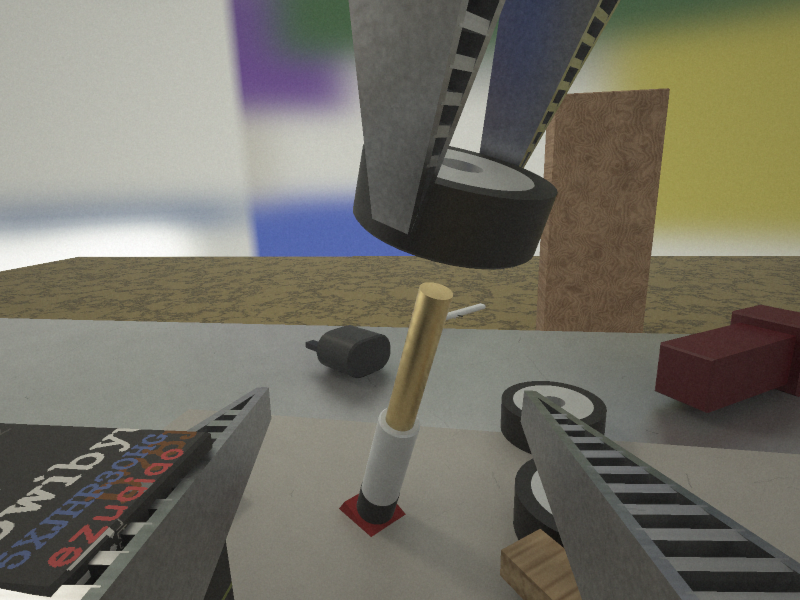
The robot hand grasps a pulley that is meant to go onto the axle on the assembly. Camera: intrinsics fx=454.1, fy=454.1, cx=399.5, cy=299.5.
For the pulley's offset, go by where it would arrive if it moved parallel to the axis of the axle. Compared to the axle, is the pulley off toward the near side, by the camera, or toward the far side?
Toward the far side, 2 mm.

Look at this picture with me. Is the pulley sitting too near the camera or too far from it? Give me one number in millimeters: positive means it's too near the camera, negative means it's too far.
-2 mm

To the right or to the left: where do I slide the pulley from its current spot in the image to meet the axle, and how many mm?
To the right, 2 mm

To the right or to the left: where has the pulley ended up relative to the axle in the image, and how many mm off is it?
To the left, 2 mm

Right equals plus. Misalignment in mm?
-2 mm
